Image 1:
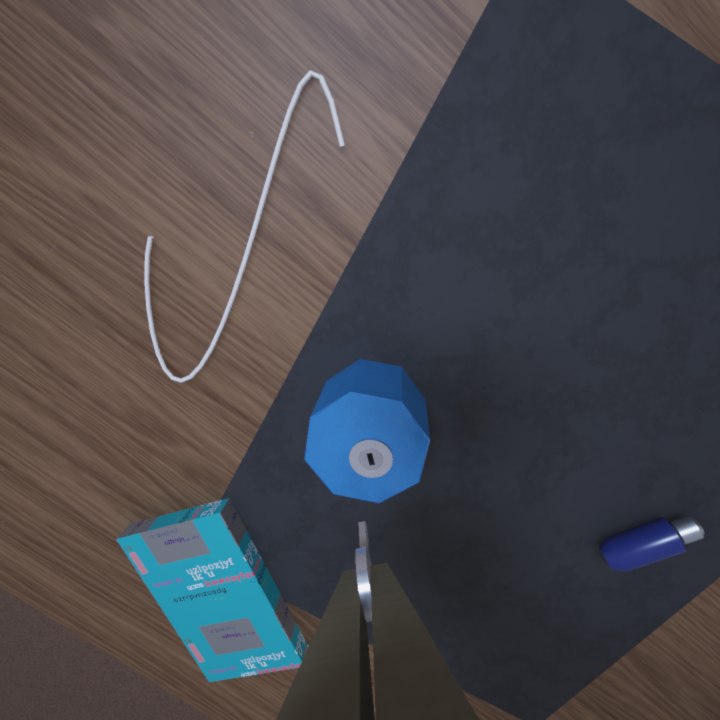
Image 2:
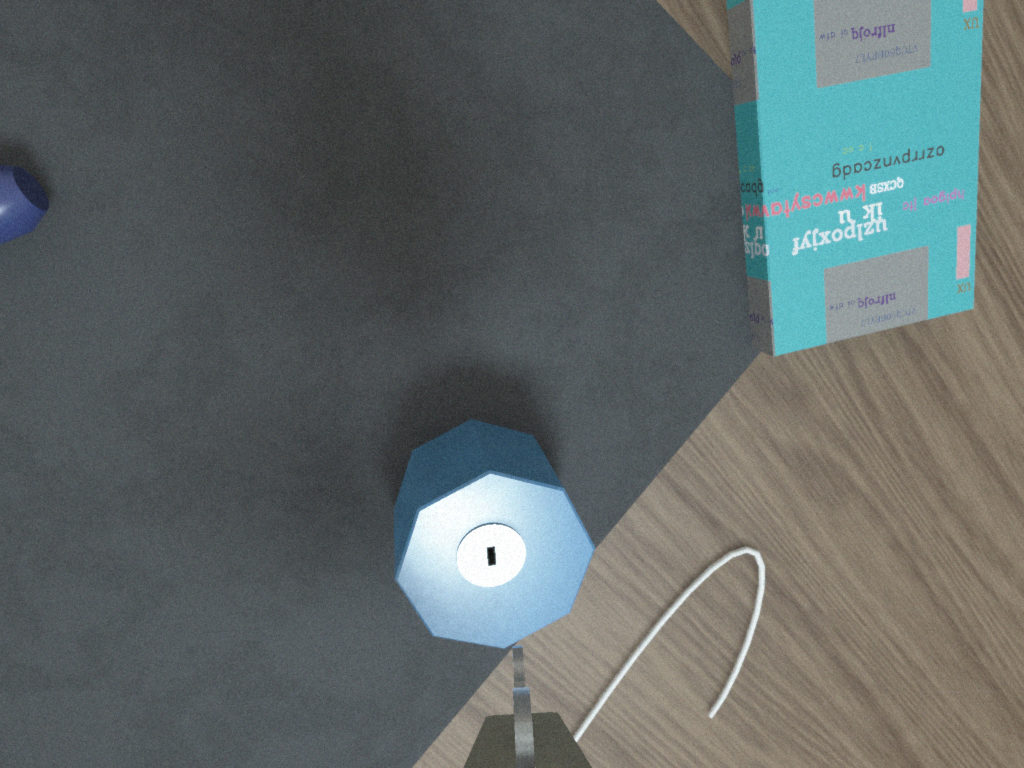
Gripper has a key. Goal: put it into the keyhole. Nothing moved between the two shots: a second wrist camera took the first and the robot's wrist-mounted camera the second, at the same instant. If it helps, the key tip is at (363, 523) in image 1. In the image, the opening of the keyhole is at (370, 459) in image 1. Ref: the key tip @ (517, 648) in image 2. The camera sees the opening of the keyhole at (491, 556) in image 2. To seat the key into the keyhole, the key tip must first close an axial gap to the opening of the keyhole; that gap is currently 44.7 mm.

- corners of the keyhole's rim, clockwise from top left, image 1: (366, 453), (372, 452), (375, 464), (369, 465)
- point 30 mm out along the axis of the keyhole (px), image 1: (365, 498)
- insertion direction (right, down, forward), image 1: [0.10, -0.33, 0.94]
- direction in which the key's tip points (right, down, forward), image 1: [-0.04, -0.29, 0.96]
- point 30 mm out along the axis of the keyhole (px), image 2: (507, 614)
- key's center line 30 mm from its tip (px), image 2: (523, 749)
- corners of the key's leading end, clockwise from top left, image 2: (512, 645), (522, 645), (522, 651), (512, 652)
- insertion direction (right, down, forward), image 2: [-0.17, -0.28, 0.95]
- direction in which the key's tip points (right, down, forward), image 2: [-0.04, -0.29, 0.96]
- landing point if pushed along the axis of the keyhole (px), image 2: (491, 554)
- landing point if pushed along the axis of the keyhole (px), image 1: (371, 460)
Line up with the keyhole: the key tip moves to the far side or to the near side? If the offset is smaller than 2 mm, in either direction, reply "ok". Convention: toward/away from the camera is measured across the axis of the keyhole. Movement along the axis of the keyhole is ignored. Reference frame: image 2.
ok
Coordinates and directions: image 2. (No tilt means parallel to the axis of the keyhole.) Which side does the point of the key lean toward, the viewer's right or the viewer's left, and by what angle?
The viewer's right, 8°
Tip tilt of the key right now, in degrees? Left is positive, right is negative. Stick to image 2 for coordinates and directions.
-8°
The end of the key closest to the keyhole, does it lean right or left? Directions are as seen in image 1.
It leans left.
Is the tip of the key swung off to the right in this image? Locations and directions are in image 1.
No.
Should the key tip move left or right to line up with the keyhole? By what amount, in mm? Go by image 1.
left, 0.3 mm
